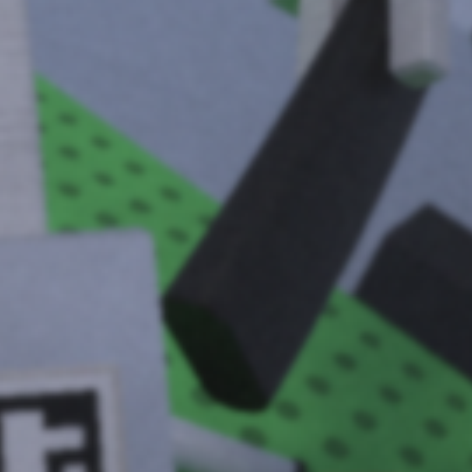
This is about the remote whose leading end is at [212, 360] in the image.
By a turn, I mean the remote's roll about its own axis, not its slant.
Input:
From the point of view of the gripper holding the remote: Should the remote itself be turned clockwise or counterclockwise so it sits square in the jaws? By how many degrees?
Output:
13° clockwise
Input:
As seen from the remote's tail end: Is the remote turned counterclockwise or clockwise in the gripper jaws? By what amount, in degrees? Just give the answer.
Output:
13° counterclockwise
